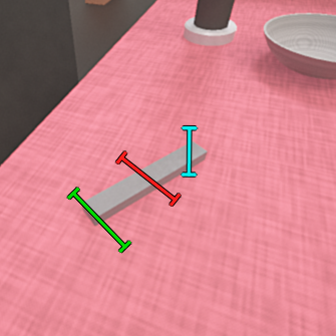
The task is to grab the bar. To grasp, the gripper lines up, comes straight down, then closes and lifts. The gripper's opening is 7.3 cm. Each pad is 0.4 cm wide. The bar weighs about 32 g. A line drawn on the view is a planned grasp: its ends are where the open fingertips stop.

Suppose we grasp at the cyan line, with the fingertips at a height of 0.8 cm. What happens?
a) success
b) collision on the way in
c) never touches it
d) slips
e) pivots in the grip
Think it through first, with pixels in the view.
Open fingertips: (188, 174) and (189, 128)
Way in: clear.
The fingers overlap it by 0.4 cm from their tips.
They meet a corner or a slope.
That's too steep for friction to hold.
Answer: d
